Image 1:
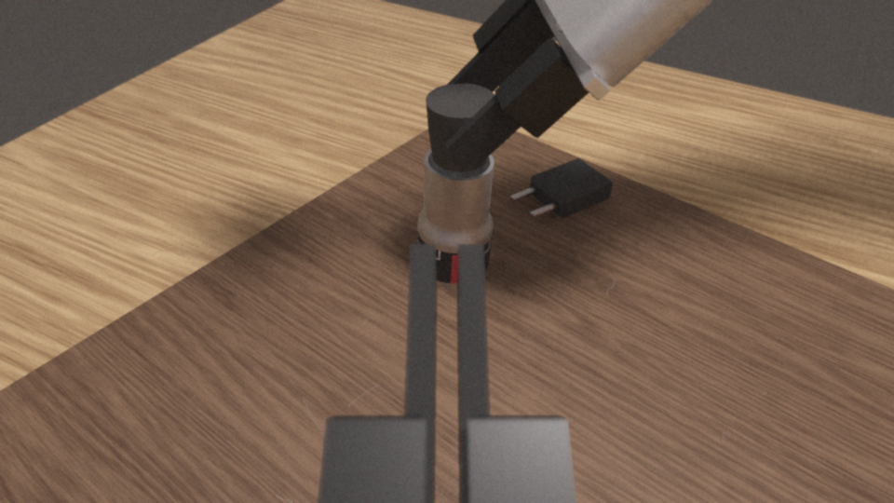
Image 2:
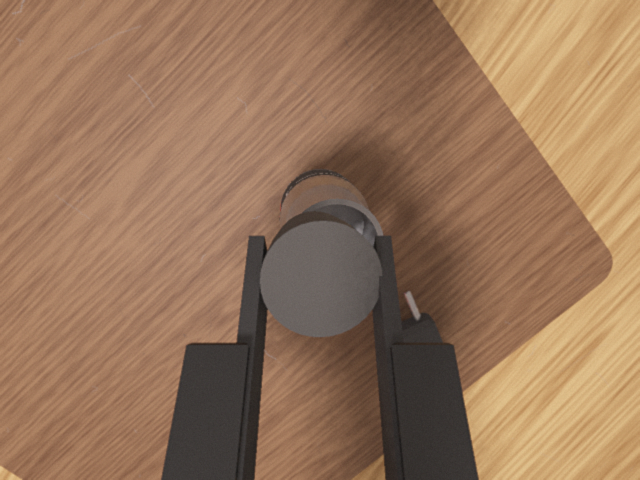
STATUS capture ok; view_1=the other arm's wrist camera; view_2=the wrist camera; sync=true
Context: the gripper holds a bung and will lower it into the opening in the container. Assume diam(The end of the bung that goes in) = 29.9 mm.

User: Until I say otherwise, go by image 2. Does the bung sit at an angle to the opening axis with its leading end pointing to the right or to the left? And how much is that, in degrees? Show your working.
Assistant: Leading end at [313, 250]
20 mm back along its center line: [318, 269]
If it were straight, that would be at [318, 271]
The difference has a component of 0.9 px to the right
At about 3.55 px/mm, that's 0.9 / 3.55 = 0.3 mm
Its back end leans asin(0.3 / 20) = 1° that way, so its leading end points to the left
Answer: left, 1°
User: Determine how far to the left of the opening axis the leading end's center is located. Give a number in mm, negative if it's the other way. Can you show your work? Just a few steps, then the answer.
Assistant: Leading end at [313, 250], opening at [335, 247]
Gap along the axis ≈ 7.8 mm
Pushed straight in, it lands at [312, 244]
Its miss has a component of 21.2 px to the left
Scale that way ≈ 2.87 px/mm
Offset = 21.2 / 2.87 = 7.4 mm
Answer: 7.4
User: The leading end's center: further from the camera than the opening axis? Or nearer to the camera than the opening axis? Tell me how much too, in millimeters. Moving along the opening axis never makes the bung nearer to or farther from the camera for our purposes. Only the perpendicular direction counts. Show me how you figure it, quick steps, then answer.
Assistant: Image 2: leading end at [313, 250], opening at [335, 247]
Image 1: leading end at [460, 156], opening at [459, 160]
Let g be the gap along the axis, d the offset away from image 2's camera, and s the offset to the right in image 2
s ≈ -7.4 mm
In image 2 it looks -1.7 mm out along the axis: 0.31 g + 0.95 d + 0.08 s = -1.7
In image 1 it looks 1.9 mm out along the axis: 0.84 g + 0.27 d + 0.48 s = 1.9
Solving: g = 7.7 mm, d = -3.7 mm
Answer: nearer, 3.7 mm
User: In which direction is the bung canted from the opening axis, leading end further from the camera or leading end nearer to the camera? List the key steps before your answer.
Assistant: Leading end at [313, 250]
20 mm back along its center line: [318, 269]
If it were straight, that would be at [318, 271]
The difference has a component of 2.1 px nearer to the camera
At about 3.33 px/mm, that's 2.1 / 3.33 = 0.6 mm
Its back end leans asin(0.6 / 20) = 2° that way, so its leading end points further from the camera
Answer: further
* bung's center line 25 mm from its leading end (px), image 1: [461, 109]
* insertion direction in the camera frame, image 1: [-0.04, 0.75, 0.66]
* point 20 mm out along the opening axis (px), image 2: [343, 266]
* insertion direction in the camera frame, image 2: [-0.08, -0.27, 0.96]
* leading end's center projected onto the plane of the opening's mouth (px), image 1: [459, 169]
